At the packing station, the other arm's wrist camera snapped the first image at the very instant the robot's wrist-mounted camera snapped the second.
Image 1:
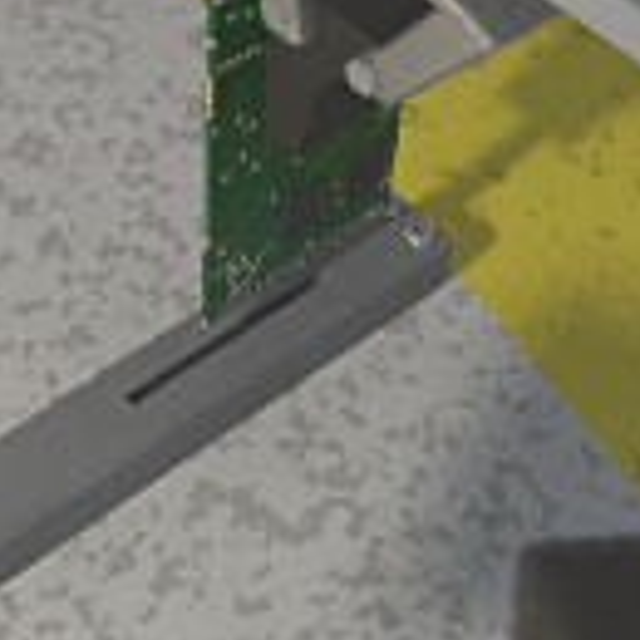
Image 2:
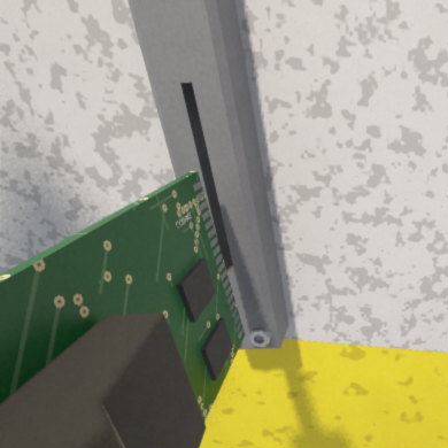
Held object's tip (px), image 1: (298, 264)
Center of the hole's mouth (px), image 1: (229, 335)
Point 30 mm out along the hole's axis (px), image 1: (231, 214)
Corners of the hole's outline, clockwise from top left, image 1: (124, 396), (318, 271), (327, 279), (133, 405)
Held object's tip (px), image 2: (220, 262)
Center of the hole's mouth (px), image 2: (210, 187)
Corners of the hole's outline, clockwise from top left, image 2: (180, 82), (191, 82), (234, 271), (225, 271)
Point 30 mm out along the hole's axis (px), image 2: (130, 232)
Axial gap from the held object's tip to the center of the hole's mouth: 5.8 mm
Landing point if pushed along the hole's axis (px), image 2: (229, 252)
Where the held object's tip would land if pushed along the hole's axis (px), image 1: (296, 285)

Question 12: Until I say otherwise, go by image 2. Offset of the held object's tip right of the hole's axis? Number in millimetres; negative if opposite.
1.8

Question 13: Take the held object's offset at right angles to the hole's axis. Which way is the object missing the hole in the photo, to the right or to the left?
It's missing it to the right.

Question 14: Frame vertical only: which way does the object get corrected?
Toward the top

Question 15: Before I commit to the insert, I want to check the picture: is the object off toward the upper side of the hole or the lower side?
It's off toward the lower side in the picture.

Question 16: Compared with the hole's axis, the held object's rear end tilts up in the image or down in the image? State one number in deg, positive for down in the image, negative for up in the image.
2

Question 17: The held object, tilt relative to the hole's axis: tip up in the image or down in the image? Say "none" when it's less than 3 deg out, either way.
none

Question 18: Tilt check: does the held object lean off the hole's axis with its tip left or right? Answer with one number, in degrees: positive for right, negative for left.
-1

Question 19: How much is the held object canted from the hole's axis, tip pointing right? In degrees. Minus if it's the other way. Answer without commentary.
-1

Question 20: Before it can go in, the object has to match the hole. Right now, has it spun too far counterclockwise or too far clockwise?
counterclockwise

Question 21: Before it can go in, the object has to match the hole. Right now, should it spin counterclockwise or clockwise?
clockwise

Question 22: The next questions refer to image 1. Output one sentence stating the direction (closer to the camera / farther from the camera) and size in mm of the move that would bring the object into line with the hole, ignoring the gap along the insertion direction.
Move it 11.3 mm closer to the camera.

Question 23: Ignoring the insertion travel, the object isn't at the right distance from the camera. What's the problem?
It's too far from the camera.

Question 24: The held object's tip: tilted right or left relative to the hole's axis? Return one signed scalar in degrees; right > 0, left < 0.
-1
